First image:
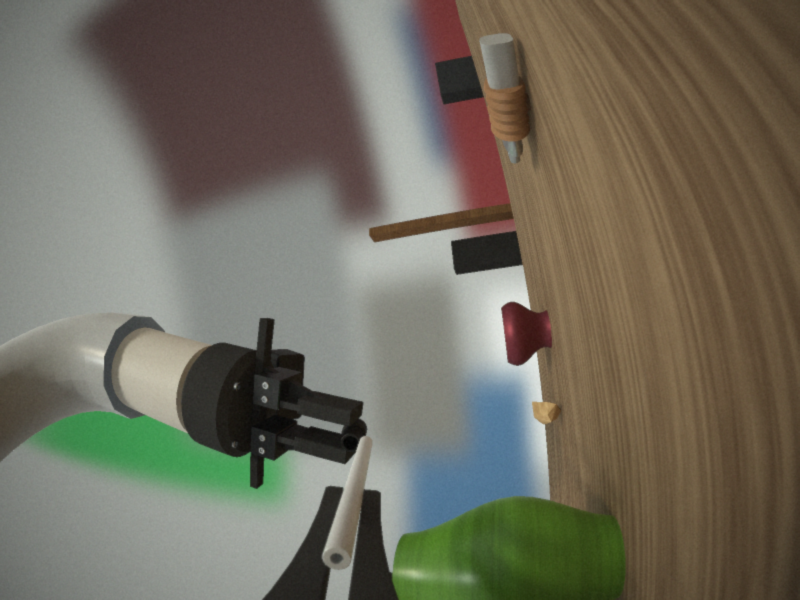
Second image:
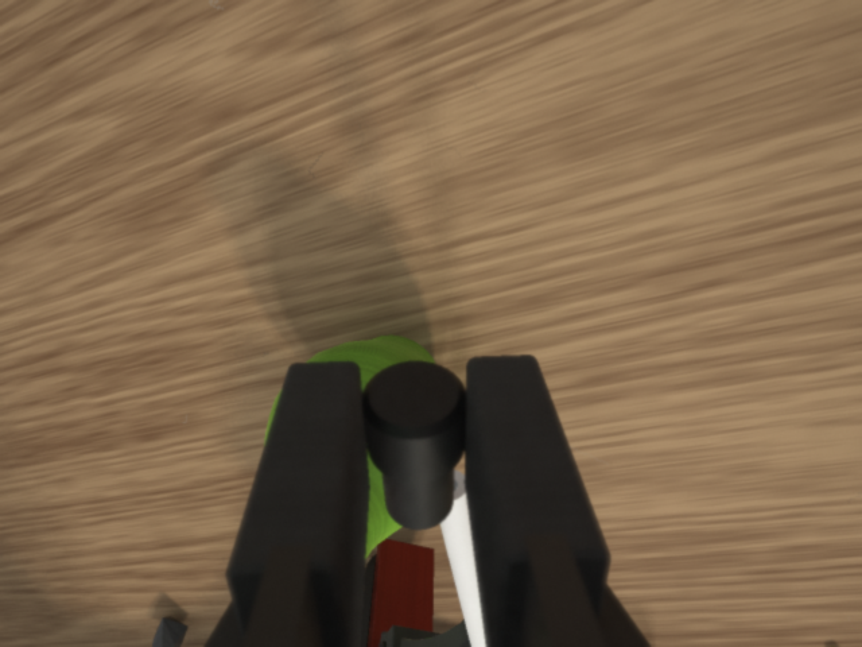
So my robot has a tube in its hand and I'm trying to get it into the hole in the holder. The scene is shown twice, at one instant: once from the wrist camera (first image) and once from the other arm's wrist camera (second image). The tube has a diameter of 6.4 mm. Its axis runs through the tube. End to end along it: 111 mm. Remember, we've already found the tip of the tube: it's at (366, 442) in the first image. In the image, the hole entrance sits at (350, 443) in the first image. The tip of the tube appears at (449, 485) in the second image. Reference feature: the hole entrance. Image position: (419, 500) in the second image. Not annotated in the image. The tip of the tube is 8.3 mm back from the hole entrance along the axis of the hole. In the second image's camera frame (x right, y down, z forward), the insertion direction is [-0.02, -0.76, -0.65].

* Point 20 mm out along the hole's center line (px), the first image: (345, 458)
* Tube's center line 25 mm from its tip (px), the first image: (362, 456)
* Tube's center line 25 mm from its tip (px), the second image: (465, 557)
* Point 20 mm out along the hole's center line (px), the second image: (423, 565)
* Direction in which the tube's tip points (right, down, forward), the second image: [-0.15, -0.75, -0.65]
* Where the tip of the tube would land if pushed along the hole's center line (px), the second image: (449, 455)
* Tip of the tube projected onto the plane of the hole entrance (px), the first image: (367, 436)
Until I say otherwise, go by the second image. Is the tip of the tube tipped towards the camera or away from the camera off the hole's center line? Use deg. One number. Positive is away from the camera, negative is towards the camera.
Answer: 0
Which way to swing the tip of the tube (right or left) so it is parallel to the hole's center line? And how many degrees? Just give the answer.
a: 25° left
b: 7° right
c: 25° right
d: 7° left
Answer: b
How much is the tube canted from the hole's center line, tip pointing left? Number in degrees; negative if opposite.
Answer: 7
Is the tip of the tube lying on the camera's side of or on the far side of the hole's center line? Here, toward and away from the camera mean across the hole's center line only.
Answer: Far side
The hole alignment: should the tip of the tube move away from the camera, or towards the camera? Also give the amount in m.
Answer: 0.0082 m towards
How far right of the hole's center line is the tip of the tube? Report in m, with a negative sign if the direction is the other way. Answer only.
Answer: 0.0048
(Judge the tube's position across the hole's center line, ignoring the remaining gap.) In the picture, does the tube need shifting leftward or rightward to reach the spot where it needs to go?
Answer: It needs shifting leftward.
